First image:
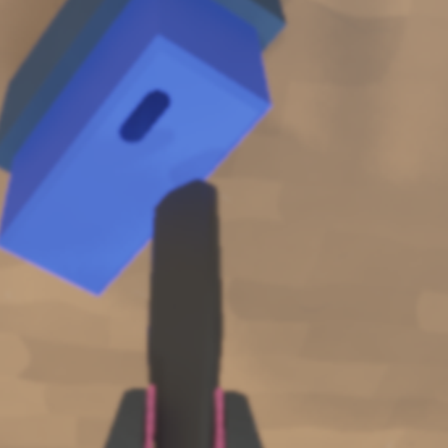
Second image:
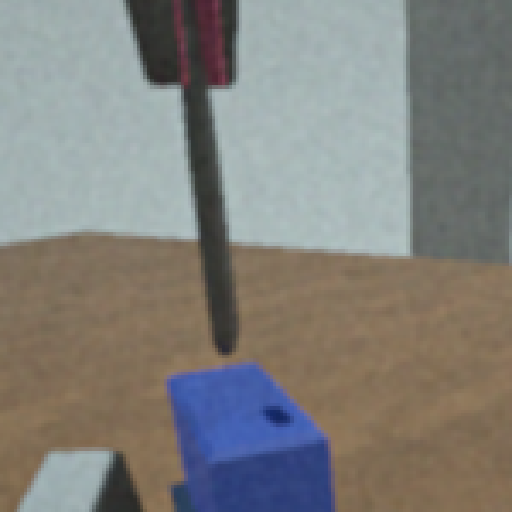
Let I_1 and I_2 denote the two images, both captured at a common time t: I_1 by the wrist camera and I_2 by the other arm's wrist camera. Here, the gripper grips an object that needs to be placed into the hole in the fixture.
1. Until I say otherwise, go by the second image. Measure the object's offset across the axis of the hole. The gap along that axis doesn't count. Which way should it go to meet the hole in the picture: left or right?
Right
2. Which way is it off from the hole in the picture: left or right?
Left
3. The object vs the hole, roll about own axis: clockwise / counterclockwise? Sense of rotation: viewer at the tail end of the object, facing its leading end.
clockwise
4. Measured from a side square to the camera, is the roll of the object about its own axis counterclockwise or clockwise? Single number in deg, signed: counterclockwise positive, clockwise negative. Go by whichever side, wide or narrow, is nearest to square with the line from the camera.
-14
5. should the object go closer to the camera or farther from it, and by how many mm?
farther from the camera, 2.1 mm
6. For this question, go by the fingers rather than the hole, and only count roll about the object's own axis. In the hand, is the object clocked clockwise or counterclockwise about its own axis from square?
counterclockwise
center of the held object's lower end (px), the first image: [185, 189]
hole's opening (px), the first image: [144, 116]
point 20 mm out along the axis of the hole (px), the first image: [143, 174]
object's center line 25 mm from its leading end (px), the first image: [185, 276]
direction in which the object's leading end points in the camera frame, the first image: [0.03, -0.64, 0.77]
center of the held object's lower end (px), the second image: [228, 352]
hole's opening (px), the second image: [276, 415]
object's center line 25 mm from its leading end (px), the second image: [213, 236]
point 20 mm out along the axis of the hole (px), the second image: [267, 334]
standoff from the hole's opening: 17.4 mm
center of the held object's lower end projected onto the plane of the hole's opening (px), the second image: [238, 422]
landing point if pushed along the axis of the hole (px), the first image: [183, 138]
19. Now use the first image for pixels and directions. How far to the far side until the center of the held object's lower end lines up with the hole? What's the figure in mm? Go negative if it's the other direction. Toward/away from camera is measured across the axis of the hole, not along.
-5.5
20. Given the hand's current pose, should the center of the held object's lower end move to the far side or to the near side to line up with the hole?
near side
